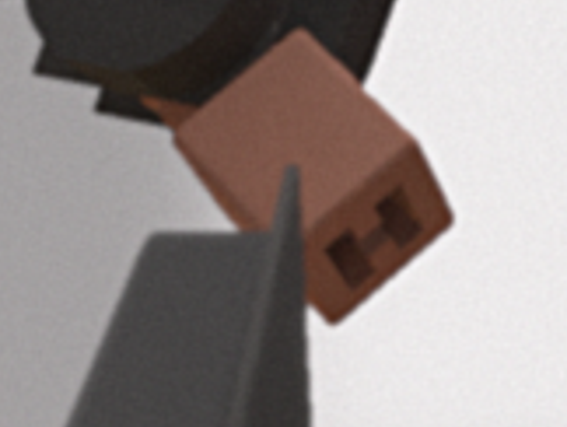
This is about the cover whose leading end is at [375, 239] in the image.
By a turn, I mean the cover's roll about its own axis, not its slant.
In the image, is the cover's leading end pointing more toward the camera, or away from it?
Toward
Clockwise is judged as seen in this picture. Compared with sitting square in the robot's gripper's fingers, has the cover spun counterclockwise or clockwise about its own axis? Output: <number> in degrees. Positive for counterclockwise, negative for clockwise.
-13
